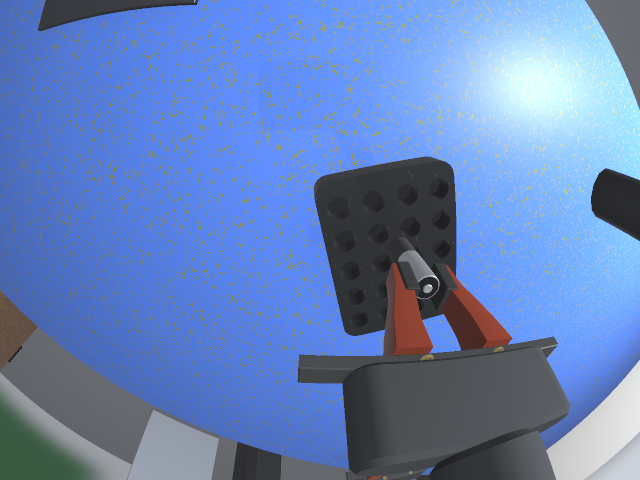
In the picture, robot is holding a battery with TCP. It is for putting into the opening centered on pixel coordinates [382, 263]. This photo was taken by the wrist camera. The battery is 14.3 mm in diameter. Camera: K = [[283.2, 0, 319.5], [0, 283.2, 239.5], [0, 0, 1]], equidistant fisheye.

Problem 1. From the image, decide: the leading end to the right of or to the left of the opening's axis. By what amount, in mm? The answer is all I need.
Right, 4.7 mm
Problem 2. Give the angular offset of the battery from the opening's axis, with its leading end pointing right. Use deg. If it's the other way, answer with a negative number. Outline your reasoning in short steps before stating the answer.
Leading end at (398, 246)
50 mm back along its center line: (427, 288)
If it were straight, that would be at (427, 288)
The difference has a component of 0.0 px left
At about 1.78 px/mm, that's 0.0 / 1.78 = 0.0 mm
Its back end leans asin(0.0 / 50) = 0° that way
So: 0
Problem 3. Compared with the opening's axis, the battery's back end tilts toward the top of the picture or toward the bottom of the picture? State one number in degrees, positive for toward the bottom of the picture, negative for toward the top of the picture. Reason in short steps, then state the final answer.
Leading end at (398, 246)
50 mm back along its center line: (427, 288)
If it were straight, that would be at (427, 288)
The difference has a component of 0.0 px toward the bottom of the picture
At about 1.71 px/mm, that's 0.0 / 1.71 = 0.0 mm
Its back end leans asin(0.0 / 50) = 0° that way
So: 0
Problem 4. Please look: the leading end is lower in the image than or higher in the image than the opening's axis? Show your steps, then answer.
Leading end at (398, 246), opening at (382, 263)
Gap along the axis ≈ 17.5 mm
Pushed straight in, it lands at (391, 236)
Its miss has a component of 27.2 px toward the top of the picture
Scale that way ≈ 1.26 px/mm
Offset = 27.2 / 1.26 = 21.6 mm
So: Higher
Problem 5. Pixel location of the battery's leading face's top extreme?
(400, 236)
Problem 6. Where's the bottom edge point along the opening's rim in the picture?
(381, 272)
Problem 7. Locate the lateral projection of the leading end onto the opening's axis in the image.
(388, 275)
